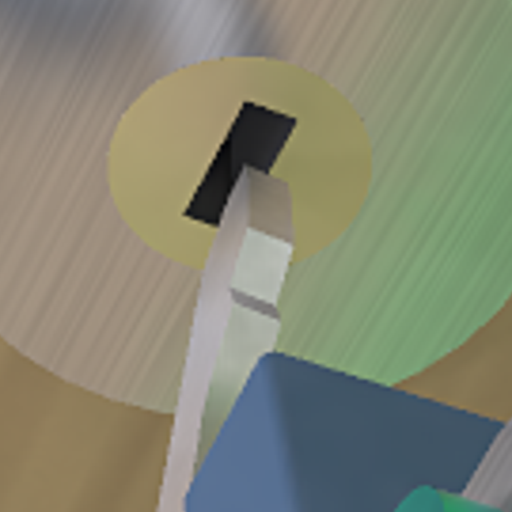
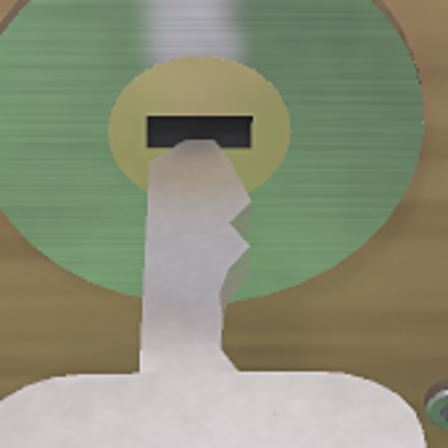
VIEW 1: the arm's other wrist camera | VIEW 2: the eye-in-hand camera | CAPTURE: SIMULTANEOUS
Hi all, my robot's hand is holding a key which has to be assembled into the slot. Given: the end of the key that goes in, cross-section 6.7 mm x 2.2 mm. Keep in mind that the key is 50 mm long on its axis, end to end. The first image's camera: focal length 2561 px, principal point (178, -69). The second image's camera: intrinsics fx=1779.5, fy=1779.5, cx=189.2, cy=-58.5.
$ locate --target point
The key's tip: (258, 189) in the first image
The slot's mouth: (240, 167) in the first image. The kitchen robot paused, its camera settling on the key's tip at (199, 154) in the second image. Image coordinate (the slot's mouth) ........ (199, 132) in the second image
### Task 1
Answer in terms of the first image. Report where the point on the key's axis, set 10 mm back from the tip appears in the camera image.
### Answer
(237, 314)
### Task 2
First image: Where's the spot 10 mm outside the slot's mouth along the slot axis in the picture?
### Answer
(247, 297)
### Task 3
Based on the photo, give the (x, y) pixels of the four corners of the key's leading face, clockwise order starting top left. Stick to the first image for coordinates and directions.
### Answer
(245, 164), (288, 182), (271, 214), (229, 197)
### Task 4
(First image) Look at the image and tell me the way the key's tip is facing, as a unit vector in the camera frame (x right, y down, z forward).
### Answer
[0.12, -0.46, 0.88]
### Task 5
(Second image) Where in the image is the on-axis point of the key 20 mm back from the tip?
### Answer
(200, 320)
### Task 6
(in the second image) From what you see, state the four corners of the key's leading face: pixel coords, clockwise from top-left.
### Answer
(184, 140), (213, 139), (214, 168), (185, 168)
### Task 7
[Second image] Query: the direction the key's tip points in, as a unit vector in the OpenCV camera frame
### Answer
[0.00, -0.38, 0.93]
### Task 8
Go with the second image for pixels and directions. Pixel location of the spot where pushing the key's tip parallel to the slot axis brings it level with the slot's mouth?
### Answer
(199, 142)
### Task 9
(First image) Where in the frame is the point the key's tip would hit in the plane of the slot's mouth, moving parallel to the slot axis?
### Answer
(257, 173)
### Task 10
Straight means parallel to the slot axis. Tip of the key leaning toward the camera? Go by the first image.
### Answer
No
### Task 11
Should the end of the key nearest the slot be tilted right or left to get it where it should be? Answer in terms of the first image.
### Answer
left
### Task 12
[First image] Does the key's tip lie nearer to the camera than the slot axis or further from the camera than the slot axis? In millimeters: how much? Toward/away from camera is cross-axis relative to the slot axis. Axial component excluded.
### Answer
0 mm
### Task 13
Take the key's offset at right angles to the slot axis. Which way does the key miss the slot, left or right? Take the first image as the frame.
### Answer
right
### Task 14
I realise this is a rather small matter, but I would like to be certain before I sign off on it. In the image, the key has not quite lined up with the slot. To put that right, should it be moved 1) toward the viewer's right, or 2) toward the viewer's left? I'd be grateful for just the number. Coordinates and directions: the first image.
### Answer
2
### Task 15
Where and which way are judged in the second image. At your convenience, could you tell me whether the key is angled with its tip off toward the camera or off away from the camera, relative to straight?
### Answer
Away
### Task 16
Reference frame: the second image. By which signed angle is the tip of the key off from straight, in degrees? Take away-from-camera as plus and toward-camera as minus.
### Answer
+8°
